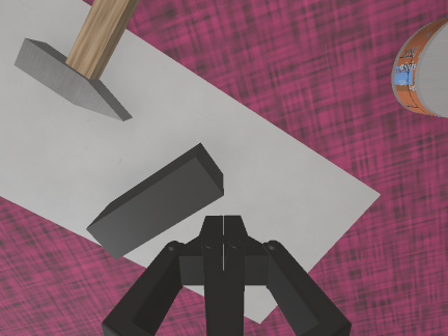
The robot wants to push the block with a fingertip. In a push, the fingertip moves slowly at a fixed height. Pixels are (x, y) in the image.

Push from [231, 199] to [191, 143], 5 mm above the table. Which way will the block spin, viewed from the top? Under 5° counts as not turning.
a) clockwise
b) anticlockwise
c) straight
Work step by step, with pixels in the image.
In the image, it goes mostly up.
The center of mass is at [159, 199]. Projected to the push's height, it's at [164, 190].
The push's line passes right of the center of mass.
Pushing up, right of the center of mass, turns it counterclockwise.
Answer: b
